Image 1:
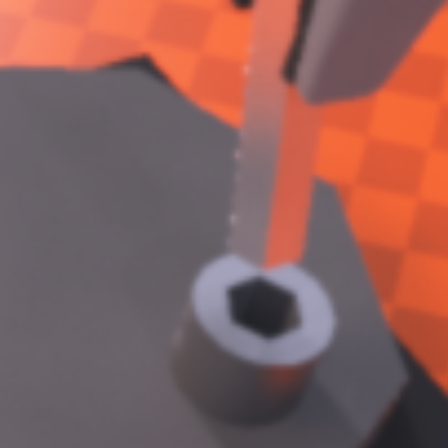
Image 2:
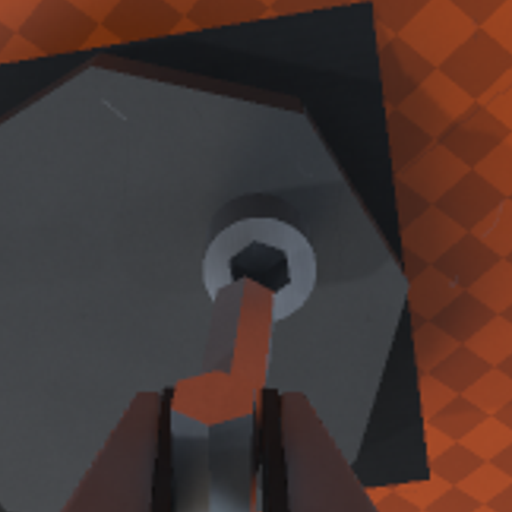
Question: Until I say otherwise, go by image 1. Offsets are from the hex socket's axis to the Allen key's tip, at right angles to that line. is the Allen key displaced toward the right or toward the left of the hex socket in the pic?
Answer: toward the left

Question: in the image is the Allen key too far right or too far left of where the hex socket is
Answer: too far left

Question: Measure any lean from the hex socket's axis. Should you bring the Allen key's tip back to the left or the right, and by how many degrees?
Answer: The left, 9.8°

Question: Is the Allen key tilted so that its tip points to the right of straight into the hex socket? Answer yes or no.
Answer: yes

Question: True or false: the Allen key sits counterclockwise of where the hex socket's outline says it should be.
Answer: False.

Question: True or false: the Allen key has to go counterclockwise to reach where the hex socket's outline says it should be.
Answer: True.

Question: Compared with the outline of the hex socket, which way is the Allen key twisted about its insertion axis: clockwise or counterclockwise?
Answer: It's twisted clockwise.
